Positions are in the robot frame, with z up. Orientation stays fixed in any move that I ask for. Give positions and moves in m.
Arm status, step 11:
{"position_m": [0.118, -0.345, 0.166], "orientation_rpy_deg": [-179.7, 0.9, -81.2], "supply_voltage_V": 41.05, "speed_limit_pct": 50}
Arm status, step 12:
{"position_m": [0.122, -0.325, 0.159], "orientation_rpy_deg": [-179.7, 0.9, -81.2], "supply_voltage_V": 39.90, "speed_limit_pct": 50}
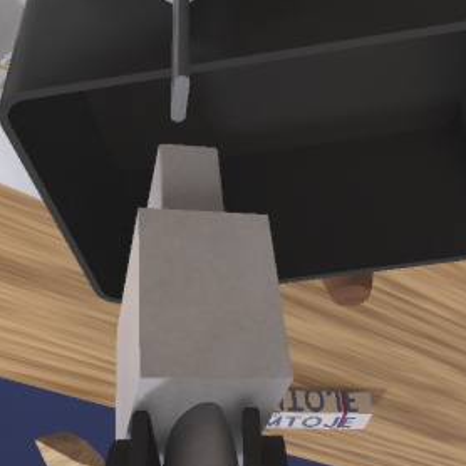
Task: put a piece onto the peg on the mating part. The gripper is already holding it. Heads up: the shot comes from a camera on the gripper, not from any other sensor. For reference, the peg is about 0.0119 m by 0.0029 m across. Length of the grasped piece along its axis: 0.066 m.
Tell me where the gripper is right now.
[0.122, -0.325, 0.159]
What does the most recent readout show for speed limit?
50%
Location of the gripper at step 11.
[0.118, -0.345, 0.166]
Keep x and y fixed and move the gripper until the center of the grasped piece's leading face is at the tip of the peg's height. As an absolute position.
[0.122, -0.325, 0.133]
